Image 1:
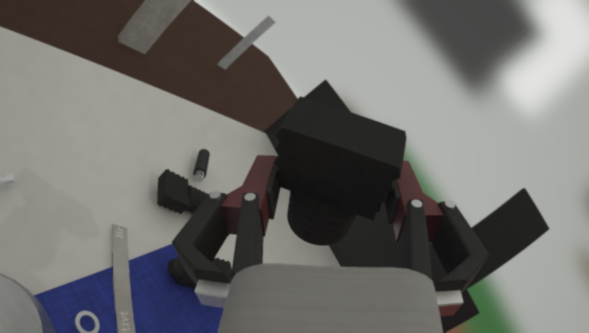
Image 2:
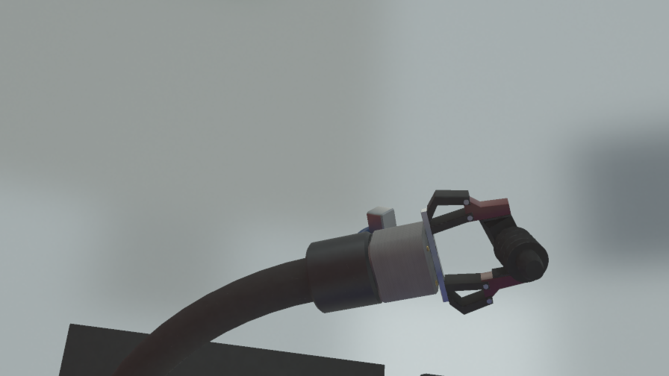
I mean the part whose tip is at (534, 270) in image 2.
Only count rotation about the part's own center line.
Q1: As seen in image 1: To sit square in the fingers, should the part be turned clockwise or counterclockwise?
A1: counterclockwise

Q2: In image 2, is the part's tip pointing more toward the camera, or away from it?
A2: toward

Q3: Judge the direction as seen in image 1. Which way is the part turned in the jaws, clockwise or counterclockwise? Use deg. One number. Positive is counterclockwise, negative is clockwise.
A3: -15

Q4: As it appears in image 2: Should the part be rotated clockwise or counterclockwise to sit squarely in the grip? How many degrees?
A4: 15 degrees clockwise

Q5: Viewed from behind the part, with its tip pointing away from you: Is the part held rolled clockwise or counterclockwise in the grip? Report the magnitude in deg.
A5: 15 degrees clockwise
